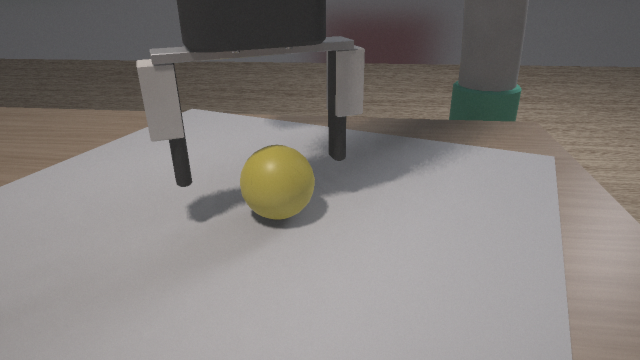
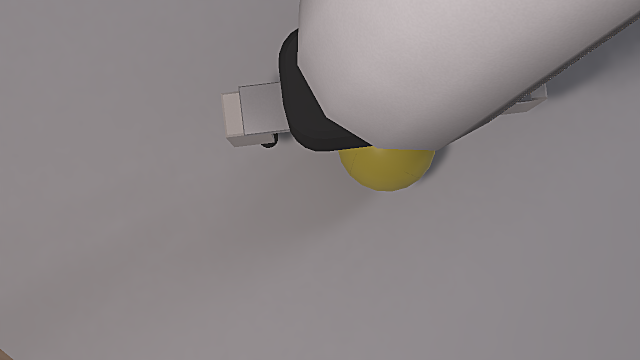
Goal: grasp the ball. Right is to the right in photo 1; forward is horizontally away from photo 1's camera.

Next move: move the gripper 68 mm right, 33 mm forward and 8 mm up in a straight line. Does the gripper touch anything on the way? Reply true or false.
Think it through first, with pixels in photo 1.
Path of the gripper's tip: (265, 168) to (354, 142)
Height above the table: 33 mm to 40 mm
After 37 mm, a finger hits the ball at (243, 168).
Answer: true
